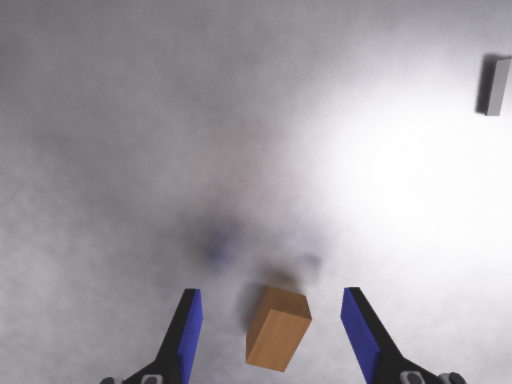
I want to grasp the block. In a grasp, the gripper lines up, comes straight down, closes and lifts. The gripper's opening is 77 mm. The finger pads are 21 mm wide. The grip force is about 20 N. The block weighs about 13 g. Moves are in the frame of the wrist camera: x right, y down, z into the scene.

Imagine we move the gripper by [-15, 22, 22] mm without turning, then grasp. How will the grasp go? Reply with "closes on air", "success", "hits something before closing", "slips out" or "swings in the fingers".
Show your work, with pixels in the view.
Open fingertips: [186, 323] and [307, 321]
Their height above the table: 6 mm
Way in: clear.
The fingers overlap it by 13 mm from their tips.
Width at the pads: 25 mm
Once gripped, the pads press on it head-on.
Weight: about 13 g
Center of mass: [276, 328], 2 mm horizontally from the middle of where it's gripped
The pads can hold that.
Answer: success

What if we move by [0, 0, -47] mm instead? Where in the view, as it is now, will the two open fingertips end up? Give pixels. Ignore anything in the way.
[175, 359] and [383, 356]

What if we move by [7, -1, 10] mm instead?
[217, 294] and [347, 292]

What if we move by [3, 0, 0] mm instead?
[206, 303] and [346, 302]

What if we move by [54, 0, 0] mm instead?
[300, 303] and [439, 302]
